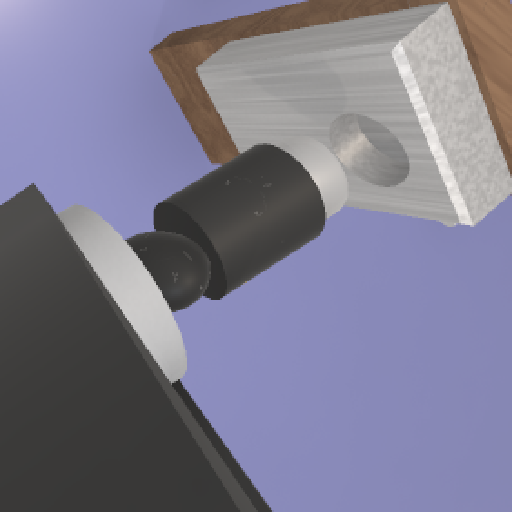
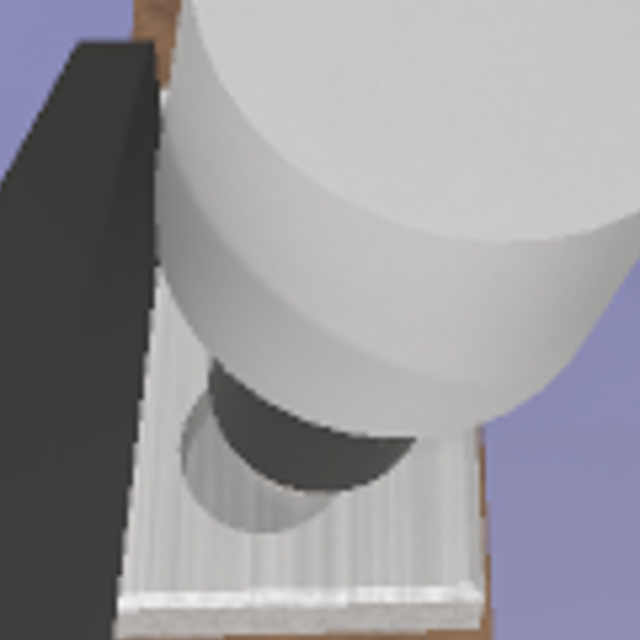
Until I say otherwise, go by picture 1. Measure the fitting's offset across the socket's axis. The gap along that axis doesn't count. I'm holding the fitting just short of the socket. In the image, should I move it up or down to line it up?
down

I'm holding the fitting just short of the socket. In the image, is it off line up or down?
up

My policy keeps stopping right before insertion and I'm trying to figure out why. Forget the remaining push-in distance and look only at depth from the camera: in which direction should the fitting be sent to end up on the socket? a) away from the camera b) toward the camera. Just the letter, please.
a

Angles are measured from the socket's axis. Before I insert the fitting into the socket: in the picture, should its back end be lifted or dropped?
Dropped

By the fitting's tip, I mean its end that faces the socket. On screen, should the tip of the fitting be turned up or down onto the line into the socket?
up

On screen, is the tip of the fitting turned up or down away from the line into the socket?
down

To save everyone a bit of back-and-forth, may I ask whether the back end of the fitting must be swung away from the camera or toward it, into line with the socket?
Away

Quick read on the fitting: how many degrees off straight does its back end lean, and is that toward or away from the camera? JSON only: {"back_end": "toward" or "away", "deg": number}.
{"back_end": "toward", "deg": 4.5}

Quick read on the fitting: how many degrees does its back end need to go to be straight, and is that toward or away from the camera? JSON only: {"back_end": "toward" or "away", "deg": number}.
{"back_end": "away", "deg": 4.5}
